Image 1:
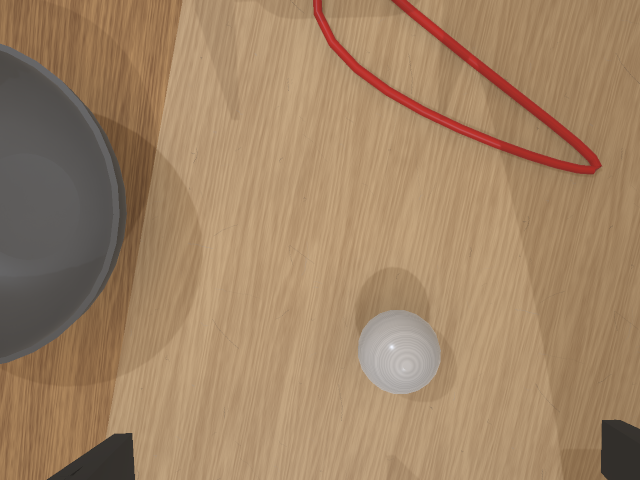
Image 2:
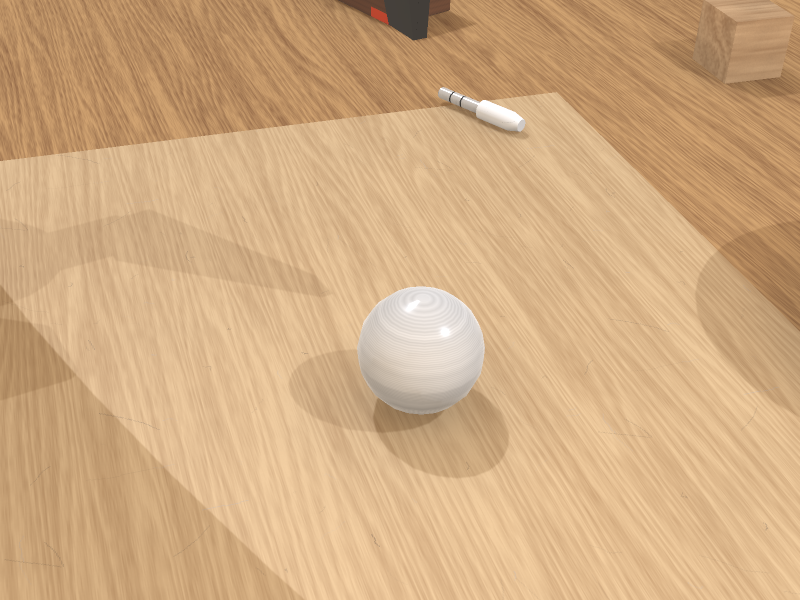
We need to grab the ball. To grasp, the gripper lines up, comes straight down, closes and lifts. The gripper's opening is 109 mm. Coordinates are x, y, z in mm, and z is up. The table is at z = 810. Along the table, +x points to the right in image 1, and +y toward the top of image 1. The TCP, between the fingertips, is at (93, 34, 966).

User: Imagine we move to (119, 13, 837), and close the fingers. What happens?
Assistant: It's held firmly, and lifts cleanly.

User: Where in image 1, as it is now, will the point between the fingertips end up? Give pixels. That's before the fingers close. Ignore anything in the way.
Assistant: (386, 353)

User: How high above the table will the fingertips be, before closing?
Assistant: 27 mm
